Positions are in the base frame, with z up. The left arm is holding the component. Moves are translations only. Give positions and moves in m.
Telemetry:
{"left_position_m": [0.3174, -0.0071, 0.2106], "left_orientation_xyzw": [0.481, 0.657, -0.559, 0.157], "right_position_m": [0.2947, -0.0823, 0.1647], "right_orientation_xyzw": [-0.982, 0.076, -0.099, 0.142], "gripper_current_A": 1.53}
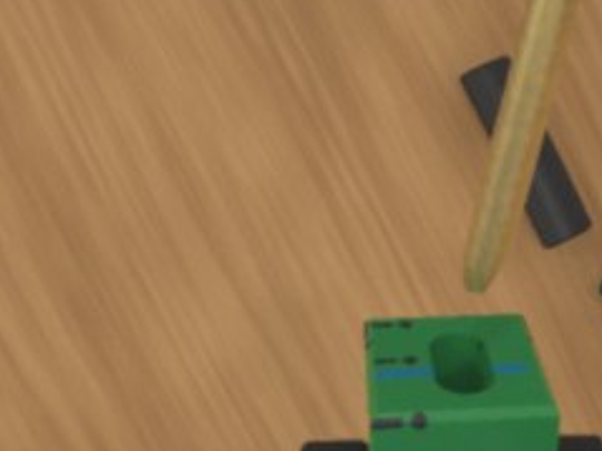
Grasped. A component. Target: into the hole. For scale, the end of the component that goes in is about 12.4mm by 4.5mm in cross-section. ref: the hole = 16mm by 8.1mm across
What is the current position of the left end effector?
[0.3174, -0.0071, 0.2106]
